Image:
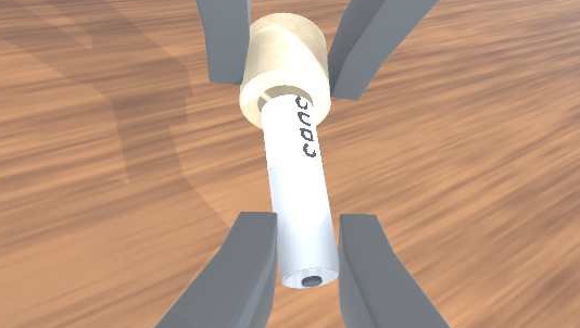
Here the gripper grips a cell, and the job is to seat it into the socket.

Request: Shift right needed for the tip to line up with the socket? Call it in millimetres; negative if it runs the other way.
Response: -0.4
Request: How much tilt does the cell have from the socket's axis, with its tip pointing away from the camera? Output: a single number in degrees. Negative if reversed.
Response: -6
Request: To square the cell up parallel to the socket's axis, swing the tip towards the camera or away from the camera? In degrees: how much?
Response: Away, 6°
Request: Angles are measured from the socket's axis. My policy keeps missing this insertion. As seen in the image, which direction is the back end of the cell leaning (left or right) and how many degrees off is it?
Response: Right, 6 degrees
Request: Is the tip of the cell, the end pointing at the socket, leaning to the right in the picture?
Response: No
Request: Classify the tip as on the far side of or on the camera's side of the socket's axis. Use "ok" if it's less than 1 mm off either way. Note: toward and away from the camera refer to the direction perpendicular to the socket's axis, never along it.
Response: ok
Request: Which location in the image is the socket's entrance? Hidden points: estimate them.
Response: (285, 105)
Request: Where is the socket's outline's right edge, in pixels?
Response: (313, 105)
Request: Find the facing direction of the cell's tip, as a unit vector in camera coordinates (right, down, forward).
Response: [-0.17, -0.87, 0.46]
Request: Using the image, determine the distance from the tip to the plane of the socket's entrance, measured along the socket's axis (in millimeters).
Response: 2.5 mm
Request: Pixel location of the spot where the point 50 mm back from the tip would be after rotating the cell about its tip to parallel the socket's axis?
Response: (288, 272)
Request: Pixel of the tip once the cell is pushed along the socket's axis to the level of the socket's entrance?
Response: (286, 103)
